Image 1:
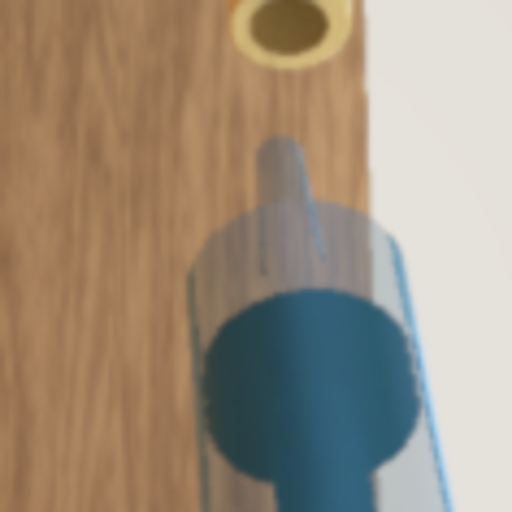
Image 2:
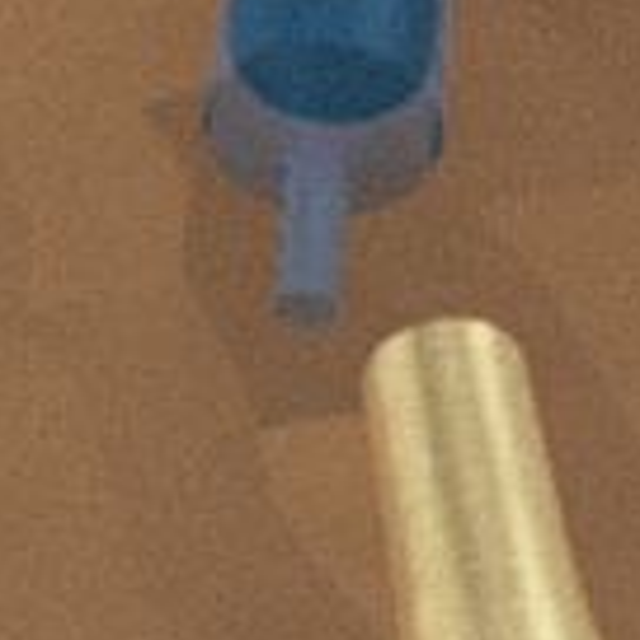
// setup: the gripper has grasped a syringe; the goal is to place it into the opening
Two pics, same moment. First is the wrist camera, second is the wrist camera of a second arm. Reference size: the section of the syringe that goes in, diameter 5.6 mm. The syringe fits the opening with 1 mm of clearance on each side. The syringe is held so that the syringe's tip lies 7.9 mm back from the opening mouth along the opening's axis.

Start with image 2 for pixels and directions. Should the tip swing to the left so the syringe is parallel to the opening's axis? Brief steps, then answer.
Tip at (304, 310)
30 mm back along its center line: (330, 50)
If it were straight, that would be at (271, 70)
The difference has a component of 61.6 px to the right
At about 11.74 px/mm, that's 61.6 / 11.74 = 5.2 mm
Its back end leans asin(5.2 / 30) = 10° that way, so its tip points to the left
Answer: No

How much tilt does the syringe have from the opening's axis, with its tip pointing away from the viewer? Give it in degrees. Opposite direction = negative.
3
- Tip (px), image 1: (278, 154)
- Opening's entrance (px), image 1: (288, 26)
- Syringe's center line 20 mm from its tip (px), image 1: (296, 288)
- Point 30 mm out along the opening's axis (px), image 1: (288, 264)
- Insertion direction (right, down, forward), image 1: [0.06, -0.80, 0.60]
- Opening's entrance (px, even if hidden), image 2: (442, 373)
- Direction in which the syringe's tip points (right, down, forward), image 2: [-0.10, 0.73, -0.67]
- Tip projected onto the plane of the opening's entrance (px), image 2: (314, 385)
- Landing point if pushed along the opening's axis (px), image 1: (279, 97)
